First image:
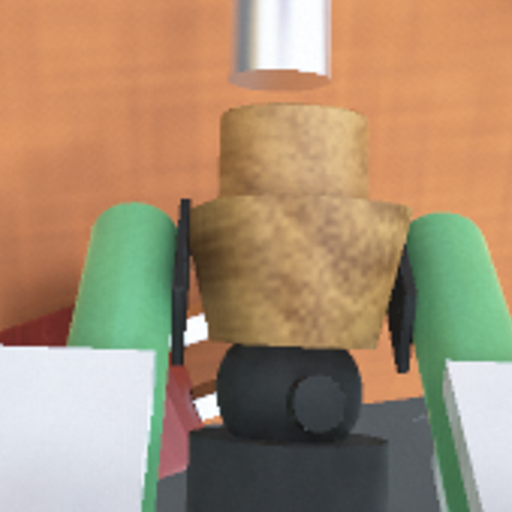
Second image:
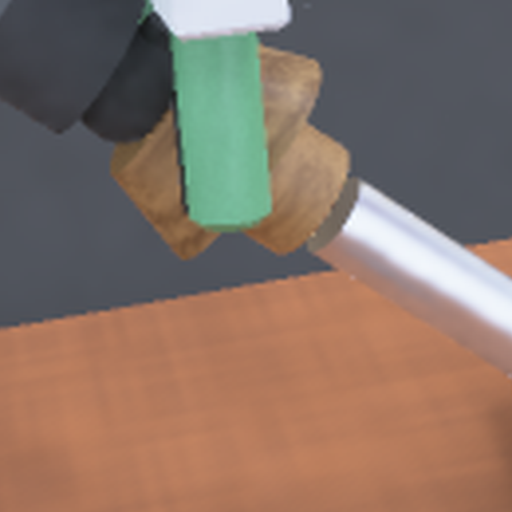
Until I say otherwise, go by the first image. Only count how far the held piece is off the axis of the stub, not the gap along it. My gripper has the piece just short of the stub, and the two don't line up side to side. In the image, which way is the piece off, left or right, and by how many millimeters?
Right, 2 mm
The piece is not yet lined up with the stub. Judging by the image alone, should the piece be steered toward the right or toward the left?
Toward the left
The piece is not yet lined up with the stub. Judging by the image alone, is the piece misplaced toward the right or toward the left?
Toward the right
